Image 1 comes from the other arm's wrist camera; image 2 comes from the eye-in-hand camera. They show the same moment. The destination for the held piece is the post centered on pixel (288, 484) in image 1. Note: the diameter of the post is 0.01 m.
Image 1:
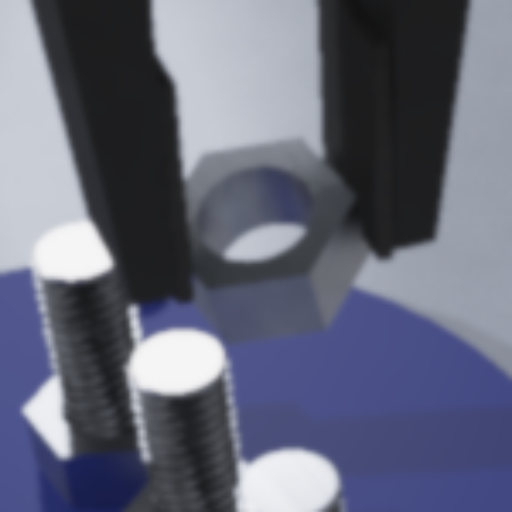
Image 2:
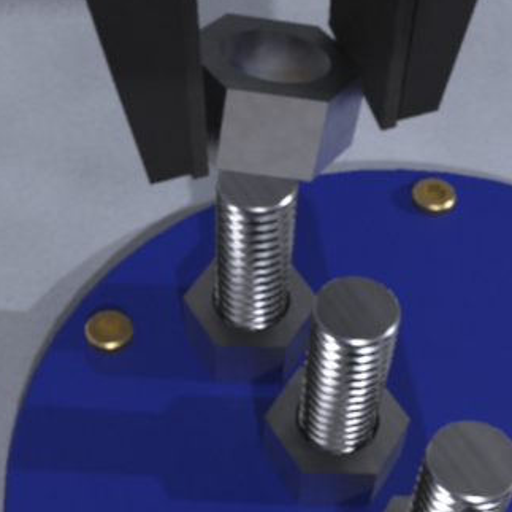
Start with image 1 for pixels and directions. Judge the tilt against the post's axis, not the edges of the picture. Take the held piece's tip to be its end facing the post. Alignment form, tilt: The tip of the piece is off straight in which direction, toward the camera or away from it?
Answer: The tip is off straight by 13° away from the camera.
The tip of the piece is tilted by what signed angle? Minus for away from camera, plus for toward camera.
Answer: -13°
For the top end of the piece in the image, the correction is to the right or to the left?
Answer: right
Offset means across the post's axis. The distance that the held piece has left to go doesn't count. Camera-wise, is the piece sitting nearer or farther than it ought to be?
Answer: farther
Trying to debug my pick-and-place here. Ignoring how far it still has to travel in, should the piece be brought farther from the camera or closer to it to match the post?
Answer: Closer
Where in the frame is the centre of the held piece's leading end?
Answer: (274, 270)
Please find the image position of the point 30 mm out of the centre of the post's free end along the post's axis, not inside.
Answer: (259, 231)
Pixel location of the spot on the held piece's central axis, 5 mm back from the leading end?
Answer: (262, 236)
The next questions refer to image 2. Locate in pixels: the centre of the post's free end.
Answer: (257, 180)
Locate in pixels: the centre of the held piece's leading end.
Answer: (261, 135)
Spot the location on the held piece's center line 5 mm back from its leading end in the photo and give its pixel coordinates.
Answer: (269, 89)
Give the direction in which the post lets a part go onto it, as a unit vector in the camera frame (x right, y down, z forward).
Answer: [-0.03, 0.54, 0.84]
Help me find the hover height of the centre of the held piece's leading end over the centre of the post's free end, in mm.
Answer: 17 mm
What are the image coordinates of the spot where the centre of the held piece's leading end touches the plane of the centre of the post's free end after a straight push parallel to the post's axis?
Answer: (255, 250)
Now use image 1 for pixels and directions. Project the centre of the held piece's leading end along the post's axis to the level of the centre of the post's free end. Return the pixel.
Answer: (289, 407)
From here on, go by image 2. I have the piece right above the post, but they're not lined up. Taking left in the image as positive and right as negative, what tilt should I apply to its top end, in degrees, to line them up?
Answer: 6°
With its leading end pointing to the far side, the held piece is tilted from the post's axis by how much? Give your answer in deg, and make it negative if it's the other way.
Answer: -13
